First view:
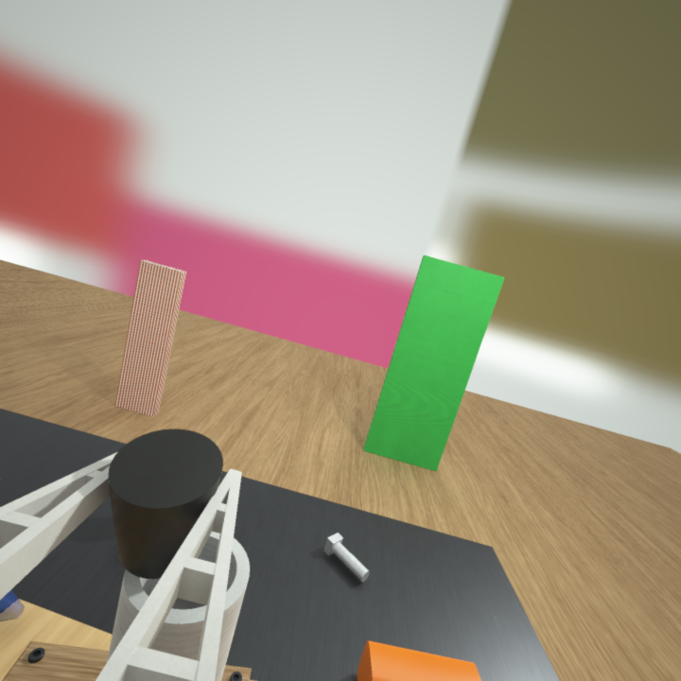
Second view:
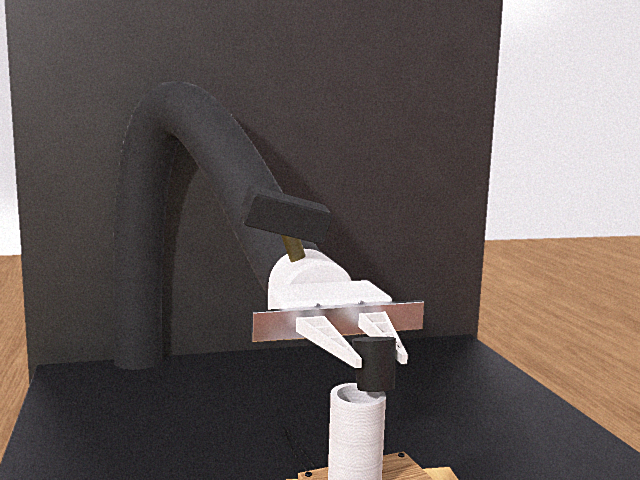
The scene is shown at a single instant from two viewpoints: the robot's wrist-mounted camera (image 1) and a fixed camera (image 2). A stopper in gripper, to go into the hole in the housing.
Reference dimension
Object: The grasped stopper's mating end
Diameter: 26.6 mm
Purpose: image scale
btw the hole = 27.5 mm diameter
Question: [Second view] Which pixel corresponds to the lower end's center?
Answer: (376, 388)
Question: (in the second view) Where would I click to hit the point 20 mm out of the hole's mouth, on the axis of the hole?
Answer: (359, 364)
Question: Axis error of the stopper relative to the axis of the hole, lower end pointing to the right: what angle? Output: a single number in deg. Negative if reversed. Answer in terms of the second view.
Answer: 5
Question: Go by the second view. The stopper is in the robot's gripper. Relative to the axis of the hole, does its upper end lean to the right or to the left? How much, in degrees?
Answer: Left, 5°
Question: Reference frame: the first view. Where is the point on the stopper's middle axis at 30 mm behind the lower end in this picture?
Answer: (169, 468)
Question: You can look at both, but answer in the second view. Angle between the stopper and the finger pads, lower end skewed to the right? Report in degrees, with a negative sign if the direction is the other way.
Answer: 0
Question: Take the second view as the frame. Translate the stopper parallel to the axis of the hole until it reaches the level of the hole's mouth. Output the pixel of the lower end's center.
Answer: (375, 394)
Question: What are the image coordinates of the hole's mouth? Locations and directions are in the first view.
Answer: (191, 567)
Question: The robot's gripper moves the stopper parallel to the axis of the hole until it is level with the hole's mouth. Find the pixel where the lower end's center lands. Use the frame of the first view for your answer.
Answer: (161, 550)
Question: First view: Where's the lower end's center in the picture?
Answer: (163, 538)
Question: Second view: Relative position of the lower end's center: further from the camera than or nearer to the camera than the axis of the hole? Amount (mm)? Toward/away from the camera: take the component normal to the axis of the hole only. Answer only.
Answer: Further, 1.1 mm
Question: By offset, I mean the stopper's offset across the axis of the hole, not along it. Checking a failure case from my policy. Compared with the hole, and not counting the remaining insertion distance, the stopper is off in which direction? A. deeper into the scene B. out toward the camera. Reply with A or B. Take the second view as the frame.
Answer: A
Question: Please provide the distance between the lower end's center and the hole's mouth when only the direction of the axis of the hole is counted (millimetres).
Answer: 4.2 mm
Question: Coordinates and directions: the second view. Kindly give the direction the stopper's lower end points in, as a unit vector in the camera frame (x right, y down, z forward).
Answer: [0.04, 1.00, -0.05]
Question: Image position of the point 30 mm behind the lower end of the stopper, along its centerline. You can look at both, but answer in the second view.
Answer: (373, 341)
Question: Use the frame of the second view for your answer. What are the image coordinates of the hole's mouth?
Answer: (358, 394)
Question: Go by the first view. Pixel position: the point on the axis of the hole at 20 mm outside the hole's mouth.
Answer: (204, 510)
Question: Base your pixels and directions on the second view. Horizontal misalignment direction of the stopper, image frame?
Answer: right
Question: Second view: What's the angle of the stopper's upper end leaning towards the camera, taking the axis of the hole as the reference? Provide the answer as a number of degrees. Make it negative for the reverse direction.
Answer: -14
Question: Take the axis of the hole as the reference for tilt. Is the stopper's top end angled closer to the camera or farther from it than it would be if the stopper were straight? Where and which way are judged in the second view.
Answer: It's angled farther from the camera.
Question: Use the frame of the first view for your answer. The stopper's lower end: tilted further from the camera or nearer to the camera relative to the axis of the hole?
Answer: Further
